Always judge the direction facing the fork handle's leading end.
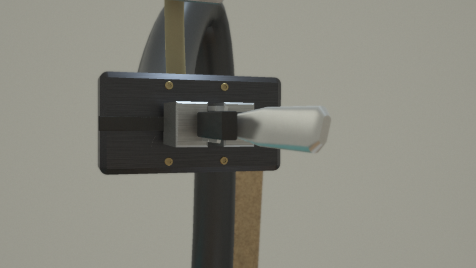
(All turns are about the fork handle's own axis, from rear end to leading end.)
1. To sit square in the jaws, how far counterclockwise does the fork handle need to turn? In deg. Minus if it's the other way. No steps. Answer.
13
